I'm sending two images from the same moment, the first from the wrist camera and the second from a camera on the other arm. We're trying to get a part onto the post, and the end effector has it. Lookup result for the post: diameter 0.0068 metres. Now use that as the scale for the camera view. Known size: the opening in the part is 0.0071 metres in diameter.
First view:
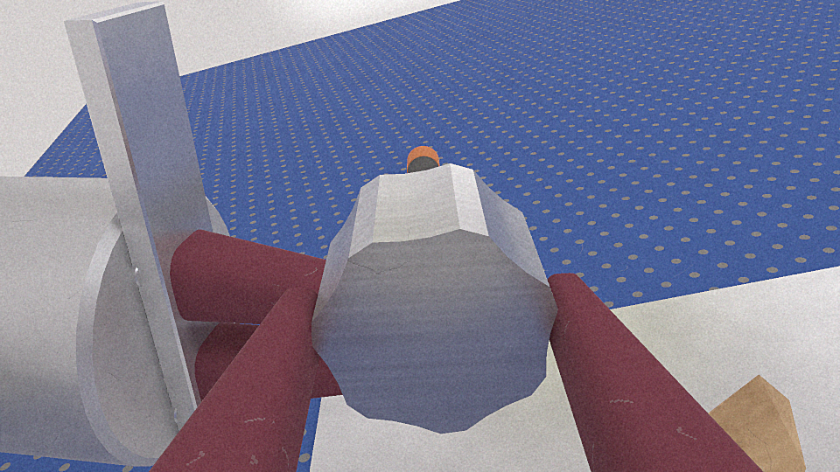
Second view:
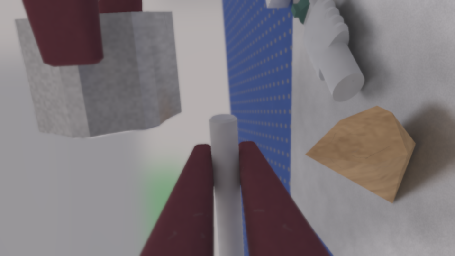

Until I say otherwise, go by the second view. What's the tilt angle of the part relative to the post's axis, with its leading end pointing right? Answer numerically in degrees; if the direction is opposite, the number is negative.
0
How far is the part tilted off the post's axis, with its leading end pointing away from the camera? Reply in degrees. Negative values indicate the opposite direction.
0
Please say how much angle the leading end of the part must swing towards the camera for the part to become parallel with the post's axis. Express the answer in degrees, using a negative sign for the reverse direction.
0
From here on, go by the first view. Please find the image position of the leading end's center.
[430, 256]
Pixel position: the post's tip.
[433, 379]
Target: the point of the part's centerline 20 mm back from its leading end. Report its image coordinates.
[435, 325]
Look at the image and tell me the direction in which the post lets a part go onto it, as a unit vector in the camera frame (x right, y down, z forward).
[-0.01, -0.44, 0.90]
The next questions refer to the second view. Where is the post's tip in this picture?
[222, 116]
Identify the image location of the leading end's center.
[113, 117]
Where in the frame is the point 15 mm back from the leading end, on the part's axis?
[103, 53]
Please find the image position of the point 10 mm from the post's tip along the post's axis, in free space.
[220, 75]
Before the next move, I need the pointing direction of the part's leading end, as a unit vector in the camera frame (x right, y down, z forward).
[0.06, 0.96, 0.29]
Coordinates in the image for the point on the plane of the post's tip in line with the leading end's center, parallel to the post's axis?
[114, 122]
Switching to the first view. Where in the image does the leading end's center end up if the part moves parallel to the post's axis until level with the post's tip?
[430, 252]
